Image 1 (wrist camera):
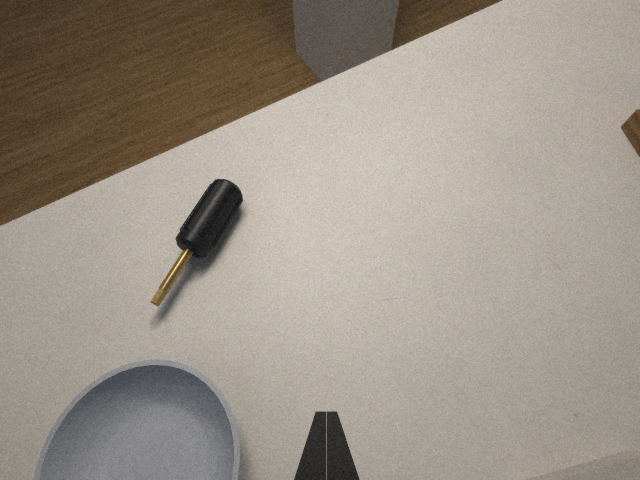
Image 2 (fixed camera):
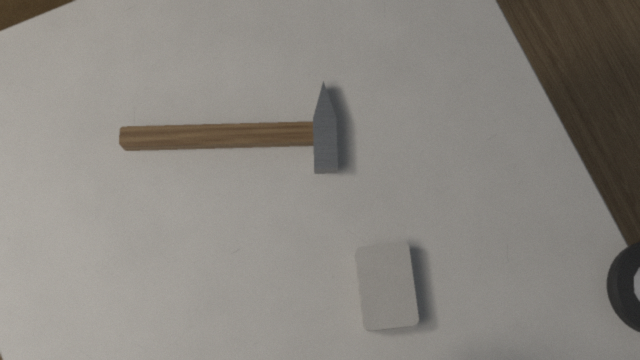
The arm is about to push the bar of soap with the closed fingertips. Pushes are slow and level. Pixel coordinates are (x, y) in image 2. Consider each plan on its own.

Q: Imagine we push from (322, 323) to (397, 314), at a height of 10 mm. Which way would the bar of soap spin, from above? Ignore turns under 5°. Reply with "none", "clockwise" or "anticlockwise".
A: anticlockwise

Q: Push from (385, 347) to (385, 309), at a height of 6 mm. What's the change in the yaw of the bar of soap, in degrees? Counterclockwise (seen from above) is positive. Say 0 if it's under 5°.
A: 0
